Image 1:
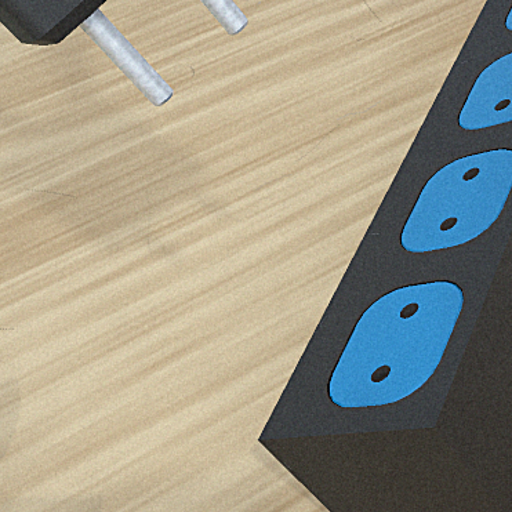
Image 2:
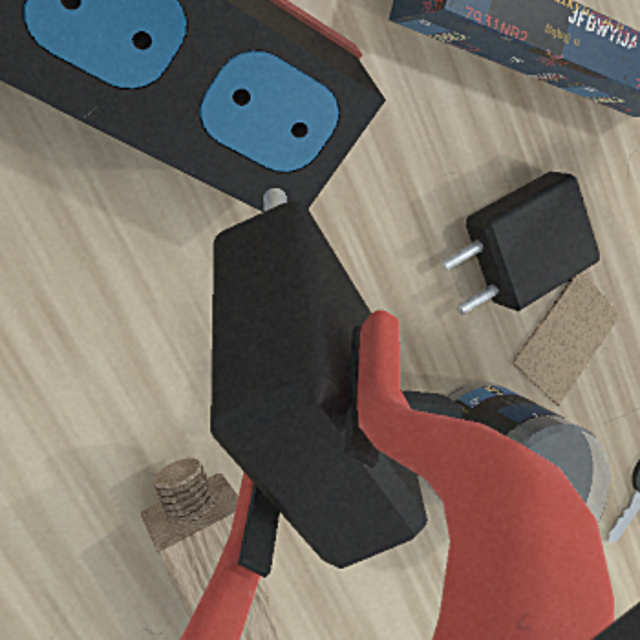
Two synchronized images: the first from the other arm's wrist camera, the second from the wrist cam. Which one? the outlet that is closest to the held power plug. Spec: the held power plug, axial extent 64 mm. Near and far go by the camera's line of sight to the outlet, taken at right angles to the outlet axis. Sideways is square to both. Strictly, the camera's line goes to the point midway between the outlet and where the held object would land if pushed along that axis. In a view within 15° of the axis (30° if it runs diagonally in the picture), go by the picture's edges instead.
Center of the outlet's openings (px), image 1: [395, 341]
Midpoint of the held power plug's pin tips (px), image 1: [203, 64]
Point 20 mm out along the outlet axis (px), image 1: [346, 278]
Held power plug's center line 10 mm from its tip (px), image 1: [161, 16]
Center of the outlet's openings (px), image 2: [271, 114]
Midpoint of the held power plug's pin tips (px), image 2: [296, 230]
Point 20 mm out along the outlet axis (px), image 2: [280, 142]
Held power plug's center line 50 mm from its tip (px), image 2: [319, 416]
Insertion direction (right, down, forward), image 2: [-0.25, -0.46, 0.85]
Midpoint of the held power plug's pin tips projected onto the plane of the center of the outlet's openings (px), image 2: [259, 106]
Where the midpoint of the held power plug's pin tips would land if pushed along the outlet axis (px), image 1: [401, 328]
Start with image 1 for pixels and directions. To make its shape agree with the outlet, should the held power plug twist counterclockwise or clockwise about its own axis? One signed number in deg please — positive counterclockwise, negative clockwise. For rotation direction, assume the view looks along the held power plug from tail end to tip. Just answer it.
29
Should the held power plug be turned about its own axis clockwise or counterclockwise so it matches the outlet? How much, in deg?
Counterclockwise, 29 degrees
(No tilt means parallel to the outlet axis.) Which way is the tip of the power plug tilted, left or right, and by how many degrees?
Right, 5 degrees
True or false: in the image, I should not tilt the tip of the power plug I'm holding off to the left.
False
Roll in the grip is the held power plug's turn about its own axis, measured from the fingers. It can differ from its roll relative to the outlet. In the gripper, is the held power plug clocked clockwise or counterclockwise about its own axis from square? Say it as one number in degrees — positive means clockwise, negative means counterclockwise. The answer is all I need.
29
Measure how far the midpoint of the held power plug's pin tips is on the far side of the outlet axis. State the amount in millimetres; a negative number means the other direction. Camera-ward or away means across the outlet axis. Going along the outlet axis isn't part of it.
2.7
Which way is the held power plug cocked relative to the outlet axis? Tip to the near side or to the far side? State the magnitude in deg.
Near side, 5 degrees
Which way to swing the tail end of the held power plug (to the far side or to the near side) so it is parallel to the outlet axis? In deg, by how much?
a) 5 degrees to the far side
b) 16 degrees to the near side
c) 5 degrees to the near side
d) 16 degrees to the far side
c
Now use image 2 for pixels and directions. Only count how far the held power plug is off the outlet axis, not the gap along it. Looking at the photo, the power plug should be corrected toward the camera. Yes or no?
No
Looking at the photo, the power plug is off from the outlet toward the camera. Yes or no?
Yes
